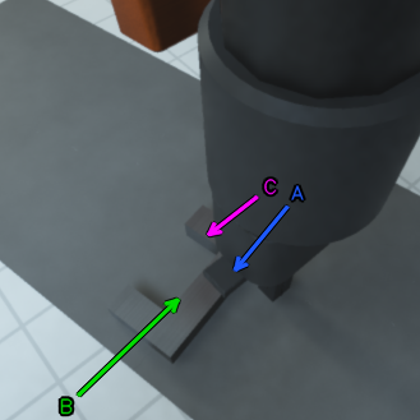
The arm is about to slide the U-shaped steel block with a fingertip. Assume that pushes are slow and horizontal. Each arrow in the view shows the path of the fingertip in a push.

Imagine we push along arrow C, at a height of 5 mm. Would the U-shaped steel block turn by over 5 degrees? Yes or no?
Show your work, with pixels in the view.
The push goes from (256, 197) to (209, 234).
In the view, it goes mostly left.
The center of mass is at (195, 283).
The push's line passes above the center of mass.
Pushing left, above the center of mass, turns it counterclockwise.
Answer: Yes
